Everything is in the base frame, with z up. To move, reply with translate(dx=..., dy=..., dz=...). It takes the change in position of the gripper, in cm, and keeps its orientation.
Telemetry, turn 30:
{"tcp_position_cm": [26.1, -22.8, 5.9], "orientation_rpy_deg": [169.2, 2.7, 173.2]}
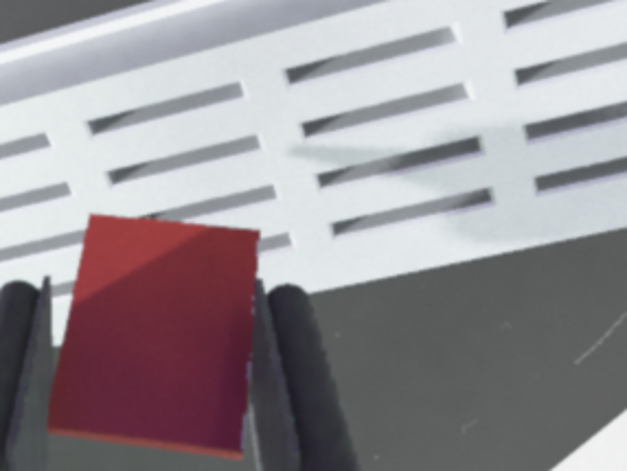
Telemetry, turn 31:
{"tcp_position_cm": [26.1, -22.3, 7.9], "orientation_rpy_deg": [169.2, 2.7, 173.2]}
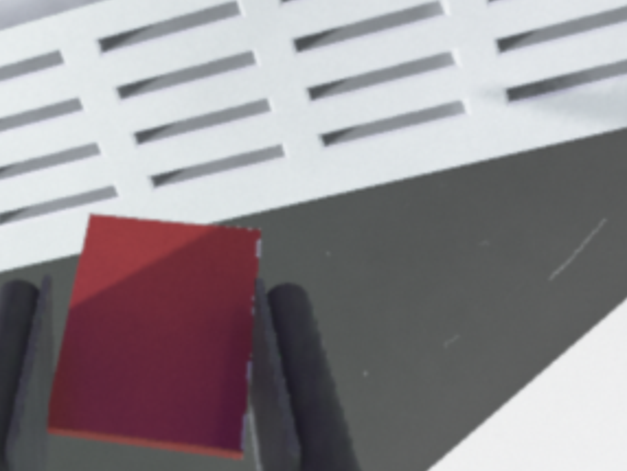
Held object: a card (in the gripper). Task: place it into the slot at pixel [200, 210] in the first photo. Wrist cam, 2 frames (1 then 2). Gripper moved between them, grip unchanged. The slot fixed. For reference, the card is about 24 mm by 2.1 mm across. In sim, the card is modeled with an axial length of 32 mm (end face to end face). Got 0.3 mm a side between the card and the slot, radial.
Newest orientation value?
[169.2, 2.7, 173.2]
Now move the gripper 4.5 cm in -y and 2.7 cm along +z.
translate(dx=0.0, dy=-4.5, dz=2.7)
